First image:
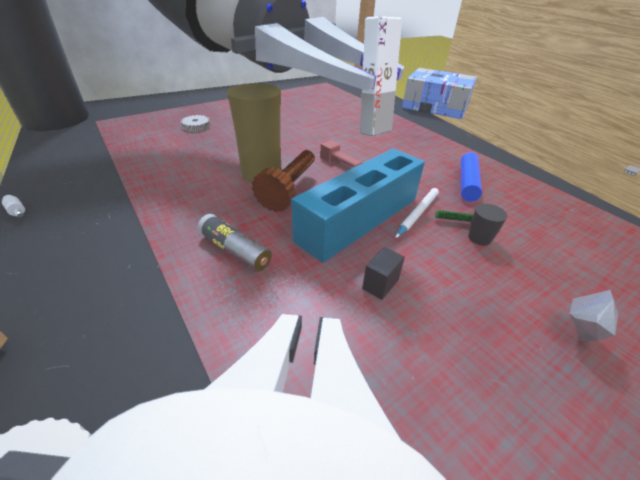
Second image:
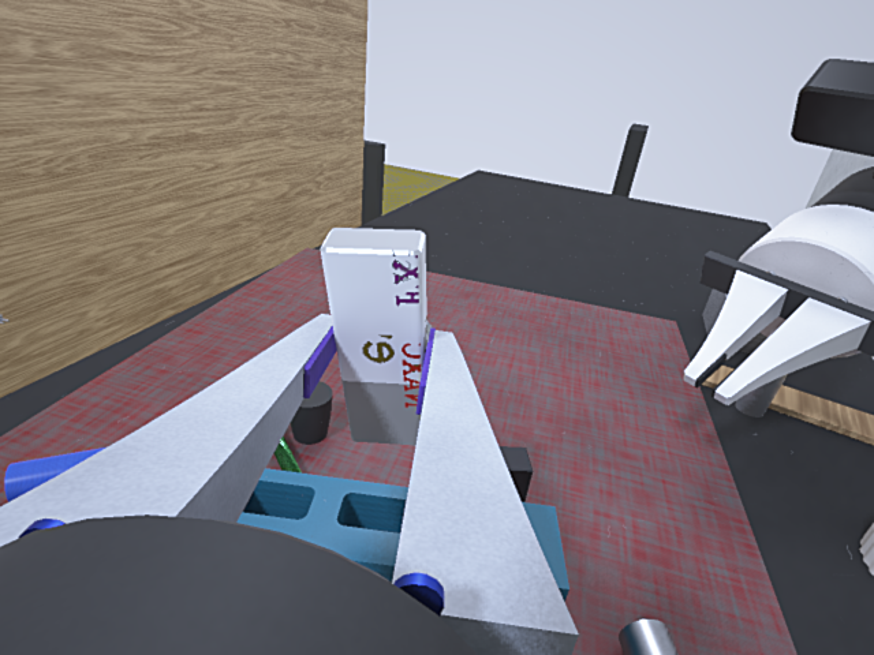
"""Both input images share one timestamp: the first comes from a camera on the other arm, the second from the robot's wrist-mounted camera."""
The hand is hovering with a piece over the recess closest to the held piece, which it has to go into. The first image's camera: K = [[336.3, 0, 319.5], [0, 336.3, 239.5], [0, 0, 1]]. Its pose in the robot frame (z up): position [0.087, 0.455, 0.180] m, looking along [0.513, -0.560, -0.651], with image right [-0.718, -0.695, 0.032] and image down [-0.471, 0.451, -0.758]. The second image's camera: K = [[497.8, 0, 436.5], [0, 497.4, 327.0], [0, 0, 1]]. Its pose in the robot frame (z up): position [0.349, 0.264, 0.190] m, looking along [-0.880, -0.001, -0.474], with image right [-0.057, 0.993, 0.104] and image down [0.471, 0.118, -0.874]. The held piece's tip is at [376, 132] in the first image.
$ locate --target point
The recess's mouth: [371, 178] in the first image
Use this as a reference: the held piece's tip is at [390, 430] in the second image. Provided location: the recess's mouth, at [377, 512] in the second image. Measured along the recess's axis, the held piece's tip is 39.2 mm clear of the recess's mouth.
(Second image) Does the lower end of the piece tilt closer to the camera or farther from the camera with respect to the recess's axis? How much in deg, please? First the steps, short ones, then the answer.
Lower end at [390, 430]
50 mm back along its center line: [379, 306]
If it were straight, that would be at [401, 293]
The difference has a component of 11.5 px closer to the camera
At about 1.57 px/mm, that's 11.5 / 1.57 = 7.3 mm
Its upper end leans asin(7.3 / 50) = 8° that way, so its lower end points farther from the camera
=> farther, 8°

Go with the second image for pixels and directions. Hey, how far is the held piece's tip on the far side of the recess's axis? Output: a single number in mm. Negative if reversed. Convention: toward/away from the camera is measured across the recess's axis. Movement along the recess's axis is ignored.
-0.2

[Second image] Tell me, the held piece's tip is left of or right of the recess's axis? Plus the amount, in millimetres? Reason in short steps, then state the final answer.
Lower end at [390, 430], recess at [377, 512]
Gap along the axis ≈ 39.2 mm
Pushed straight in, it lands at [384, 513]
Its miss has a component of 7.3 px right
Scale that way ≈ 2.73 px/mm
Offset = 7.3 / 2.73 = 2.7 mm
=> right, 2.7 mm
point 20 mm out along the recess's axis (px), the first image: [374, 155]
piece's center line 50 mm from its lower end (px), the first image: [381, 54]
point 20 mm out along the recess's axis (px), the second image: [379, 472]
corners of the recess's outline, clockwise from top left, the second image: [345, 491], [416, 500], [412, 535], [334, 524]
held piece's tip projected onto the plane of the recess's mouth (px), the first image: [369, 179]

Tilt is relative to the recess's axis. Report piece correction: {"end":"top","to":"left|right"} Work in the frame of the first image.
{"end":"top","to":"right"}

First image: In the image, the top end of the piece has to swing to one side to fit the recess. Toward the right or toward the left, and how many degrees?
Toward the right, 4°

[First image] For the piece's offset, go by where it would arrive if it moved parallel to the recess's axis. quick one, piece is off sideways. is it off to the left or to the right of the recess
to the left

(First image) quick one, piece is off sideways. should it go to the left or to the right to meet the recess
to the right
